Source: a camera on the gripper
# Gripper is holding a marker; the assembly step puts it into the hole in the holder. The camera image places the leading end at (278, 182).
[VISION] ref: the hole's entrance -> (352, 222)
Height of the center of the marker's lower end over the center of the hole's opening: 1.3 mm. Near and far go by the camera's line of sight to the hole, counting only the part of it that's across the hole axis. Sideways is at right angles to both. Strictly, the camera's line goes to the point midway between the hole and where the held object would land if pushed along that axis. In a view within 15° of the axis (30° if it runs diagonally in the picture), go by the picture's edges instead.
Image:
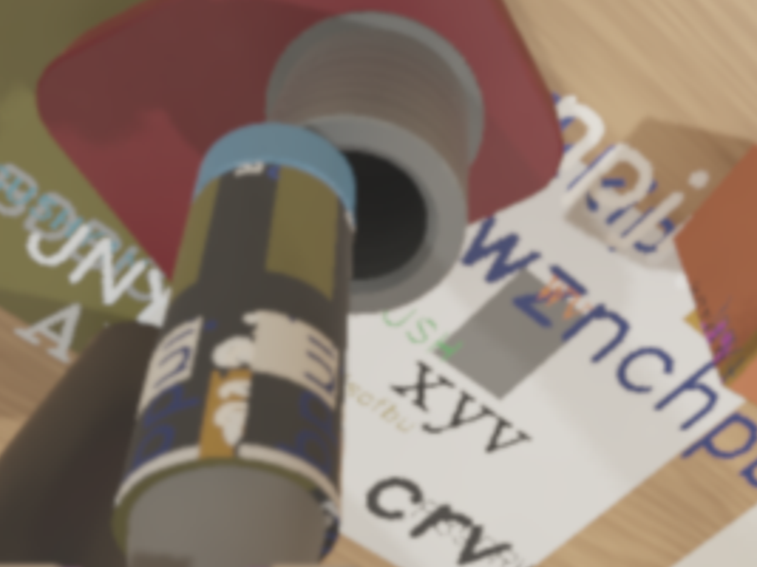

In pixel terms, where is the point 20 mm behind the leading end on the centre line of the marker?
(261, 302)
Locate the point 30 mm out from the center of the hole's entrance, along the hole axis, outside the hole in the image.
(315, 385)
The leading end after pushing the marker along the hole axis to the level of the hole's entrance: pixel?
(280, 177)
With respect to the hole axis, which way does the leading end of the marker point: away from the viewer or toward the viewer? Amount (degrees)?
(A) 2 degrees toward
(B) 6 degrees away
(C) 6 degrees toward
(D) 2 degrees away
C
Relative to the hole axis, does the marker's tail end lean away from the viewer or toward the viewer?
Away
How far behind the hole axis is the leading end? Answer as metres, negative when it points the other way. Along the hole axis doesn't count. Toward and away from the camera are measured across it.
-0.0030
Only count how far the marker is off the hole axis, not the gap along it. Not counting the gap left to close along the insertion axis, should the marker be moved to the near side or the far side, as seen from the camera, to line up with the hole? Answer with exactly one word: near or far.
far
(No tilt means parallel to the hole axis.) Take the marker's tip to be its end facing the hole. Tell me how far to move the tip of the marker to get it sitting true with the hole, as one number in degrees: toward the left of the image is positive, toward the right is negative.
-7°
